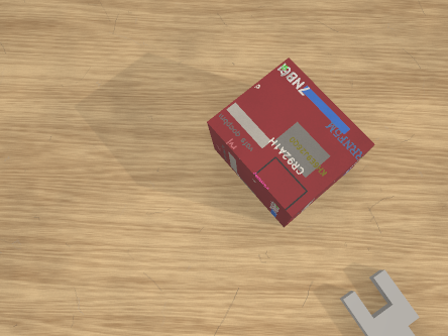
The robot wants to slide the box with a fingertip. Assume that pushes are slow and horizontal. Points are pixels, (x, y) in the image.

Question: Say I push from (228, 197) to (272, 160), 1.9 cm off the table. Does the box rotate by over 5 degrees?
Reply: No
